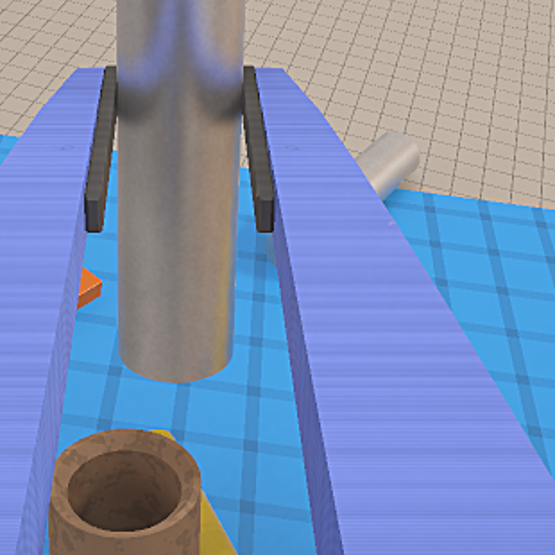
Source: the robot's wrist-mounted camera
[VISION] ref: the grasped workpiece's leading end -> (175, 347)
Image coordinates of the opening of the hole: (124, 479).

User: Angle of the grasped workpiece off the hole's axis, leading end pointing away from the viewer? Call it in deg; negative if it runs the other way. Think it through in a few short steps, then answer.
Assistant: If it were straight, the grasped workpiece would be seen about 55° from end-on
It's seen about 56° from end-on
Its back end leans 56 - 55 = 1° away from the viewer, so its leading end points toward the viewer
=> -1

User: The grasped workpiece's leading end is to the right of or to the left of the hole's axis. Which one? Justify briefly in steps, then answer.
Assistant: Leading end at (175, 347), hole at (124, 479)
Gap along the axis ≈ 26.2 mm
Pushed straight in, it lands at (173, 481)
Its miss has a component of 48.8 px to the right
Scale that way ≈ 6.04 px/mm
Offset = 48.8 / 6.04 = 8.1 mm
=> Right

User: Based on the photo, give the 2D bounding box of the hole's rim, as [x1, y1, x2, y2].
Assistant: [66, 441, 181, 522]

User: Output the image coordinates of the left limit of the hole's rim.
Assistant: (67, 479)

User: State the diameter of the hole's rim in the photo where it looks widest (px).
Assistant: 115

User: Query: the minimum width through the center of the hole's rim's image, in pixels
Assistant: 81

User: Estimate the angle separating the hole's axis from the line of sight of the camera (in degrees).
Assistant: 49

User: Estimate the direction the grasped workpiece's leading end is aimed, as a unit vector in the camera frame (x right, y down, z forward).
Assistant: [-0.01, 0.94, 0.33]

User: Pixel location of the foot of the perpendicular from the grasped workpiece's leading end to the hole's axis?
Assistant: (124, 346)
